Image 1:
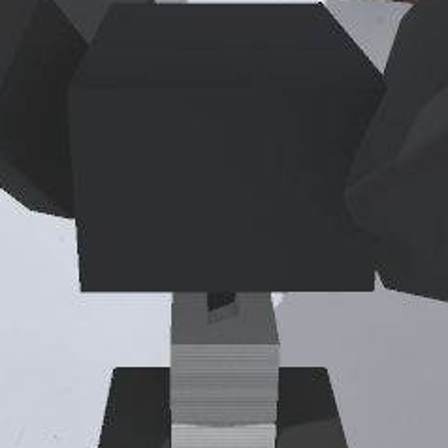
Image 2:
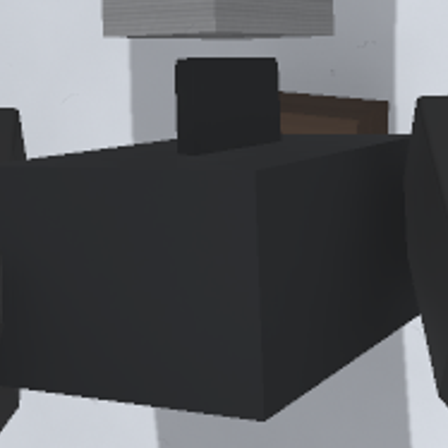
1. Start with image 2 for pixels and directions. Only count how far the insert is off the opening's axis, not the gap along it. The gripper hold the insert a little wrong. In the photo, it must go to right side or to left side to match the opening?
Right side
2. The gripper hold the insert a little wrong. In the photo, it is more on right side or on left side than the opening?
Left side
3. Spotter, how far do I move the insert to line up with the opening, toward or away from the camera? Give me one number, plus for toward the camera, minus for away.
-2 mm
